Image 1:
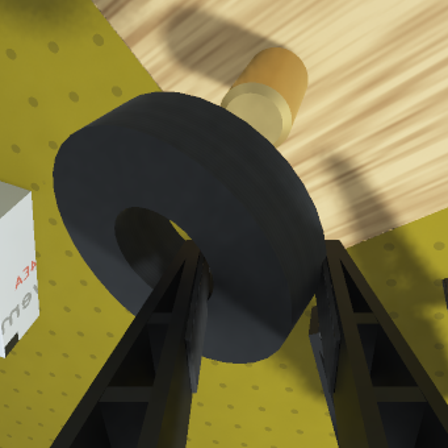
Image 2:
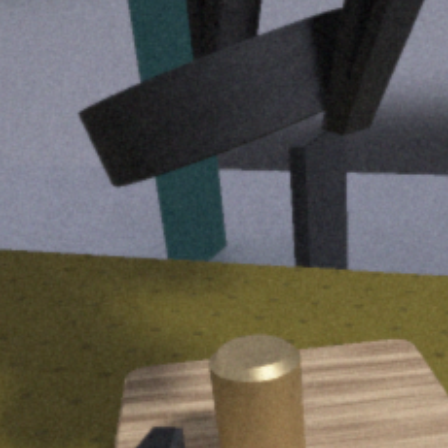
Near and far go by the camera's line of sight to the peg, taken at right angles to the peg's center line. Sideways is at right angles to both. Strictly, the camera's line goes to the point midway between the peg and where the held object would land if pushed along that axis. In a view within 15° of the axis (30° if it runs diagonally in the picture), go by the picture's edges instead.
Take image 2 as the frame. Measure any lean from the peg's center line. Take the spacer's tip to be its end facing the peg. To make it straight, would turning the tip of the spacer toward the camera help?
No
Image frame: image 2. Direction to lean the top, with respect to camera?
Toward the camera.
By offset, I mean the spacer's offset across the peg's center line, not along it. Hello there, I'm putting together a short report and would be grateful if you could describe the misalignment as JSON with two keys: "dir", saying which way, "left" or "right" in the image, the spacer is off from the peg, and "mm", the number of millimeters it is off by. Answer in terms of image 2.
{"dir": "right", "mm": 1}
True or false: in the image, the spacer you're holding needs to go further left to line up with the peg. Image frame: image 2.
True
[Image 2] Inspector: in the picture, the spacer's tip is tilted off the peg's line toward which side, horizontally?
Right
